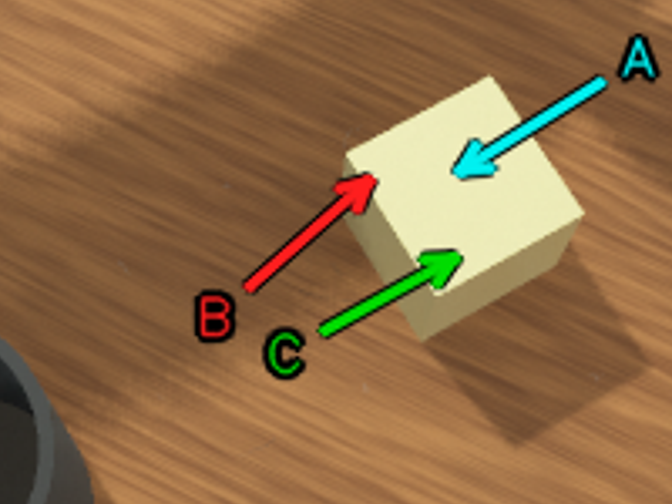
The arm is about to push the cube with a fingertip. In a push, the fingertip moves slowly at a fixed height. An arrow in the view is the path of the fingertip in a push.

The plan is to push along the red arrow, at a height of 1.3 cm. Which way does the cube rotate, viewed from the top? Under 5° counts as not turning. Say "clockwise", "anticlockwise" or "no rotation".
clockwise
